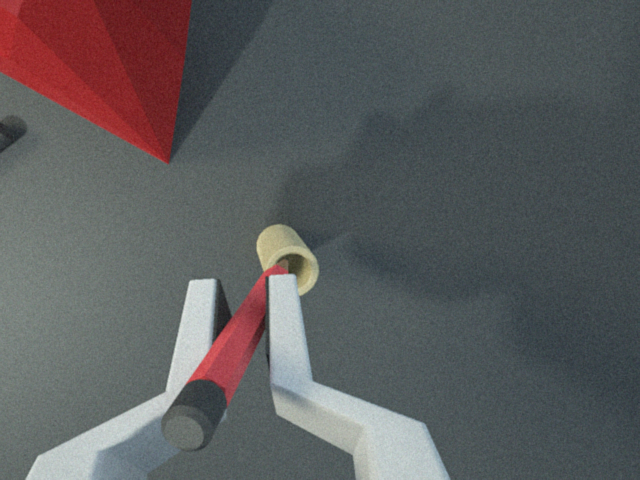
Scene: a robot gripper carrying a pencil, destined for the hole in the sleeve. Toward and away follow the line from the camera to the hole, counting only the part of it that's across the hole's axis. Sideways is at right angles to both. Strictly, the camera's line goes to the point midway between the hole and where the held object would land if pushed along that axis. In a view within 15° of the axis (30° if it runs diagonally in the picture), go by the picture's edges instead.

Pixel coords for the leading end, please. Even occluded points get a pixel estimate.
x=287, y=258
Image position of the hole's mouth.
x=292, y=272
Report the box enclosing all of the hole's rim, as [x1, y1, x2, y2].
[273, 253, 311, 290]
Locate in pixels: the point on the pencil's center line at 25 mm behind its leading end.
x=272, y=284
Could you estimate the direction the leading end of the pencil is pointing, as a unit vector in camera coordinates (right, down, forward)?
[0.09, -0.24, 0.97]
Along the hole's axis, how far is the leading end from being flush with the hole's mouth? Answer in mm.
0.3 mm
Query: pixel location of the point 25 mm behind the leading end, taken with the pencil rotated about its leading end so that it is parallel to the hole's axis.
x=300, y=283
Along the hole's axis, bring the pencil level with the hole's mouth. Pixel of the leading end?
x=287, y=258
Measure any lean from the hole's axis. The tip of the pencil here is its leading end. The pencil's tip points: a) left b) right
b
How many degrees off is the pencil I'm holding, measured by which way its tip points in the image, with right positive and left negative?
17°
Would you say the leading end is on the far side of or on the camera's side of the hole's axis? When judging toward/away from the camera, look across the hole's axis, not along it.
Camera's side
